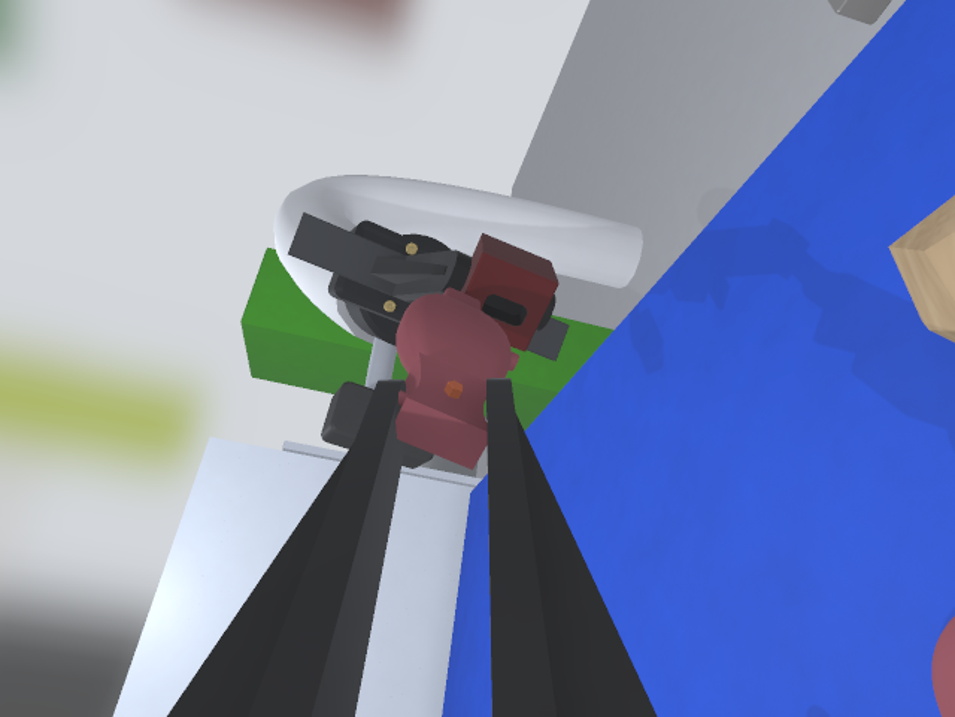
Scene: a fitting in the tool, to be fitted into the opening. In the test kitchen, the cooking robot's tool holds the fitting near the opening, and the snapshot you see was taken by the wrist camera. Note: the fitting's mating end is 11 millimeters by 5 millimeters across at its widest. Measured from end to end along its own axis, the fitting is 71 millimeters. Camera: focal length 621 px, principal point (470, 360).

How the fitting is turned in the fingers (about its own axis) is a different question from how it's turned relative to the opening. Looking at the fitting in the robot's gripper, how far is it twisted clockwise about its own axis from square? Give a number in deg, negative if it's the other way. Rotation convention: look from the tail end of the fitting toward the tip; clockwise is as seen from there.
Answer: 26

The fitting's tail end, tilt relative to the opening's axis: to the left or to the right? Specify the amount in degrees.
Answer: left, 2°

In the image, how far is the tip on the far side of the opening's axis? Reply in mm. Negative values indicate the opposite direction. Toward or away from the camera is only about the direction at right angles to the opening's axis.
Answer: -3.2

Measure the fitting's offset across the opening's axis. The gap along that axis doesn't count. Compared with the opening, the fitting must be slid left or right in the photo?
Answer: Right

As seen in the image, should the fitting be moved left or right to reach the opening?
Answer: Right

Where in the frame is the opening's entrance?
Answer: (504, 310)

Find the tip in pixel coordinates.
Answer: (461, 300)

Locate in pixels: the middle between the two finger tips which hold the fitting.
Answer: (446, 397)

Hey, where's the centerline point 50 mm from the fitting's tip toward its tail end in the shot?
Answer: (448, 382)

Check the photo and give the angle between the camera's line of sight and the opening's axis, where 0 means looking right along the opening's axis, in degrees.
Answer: 21°

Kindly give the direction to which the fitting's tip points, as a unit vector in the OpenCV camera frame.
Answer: [0.04, -0.44, 0.90]

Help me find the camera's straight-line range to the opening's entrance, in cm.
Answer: 18.1 cm

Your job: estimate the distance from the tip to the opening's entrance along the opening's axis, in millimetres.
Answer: 0.3 mm

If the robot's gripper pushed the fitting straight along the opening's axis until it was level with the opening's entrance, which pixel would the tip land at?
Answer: (461, 300)

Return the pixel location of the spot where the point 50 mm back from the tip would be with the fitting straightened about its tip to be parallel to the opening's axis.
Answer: (455, 379)
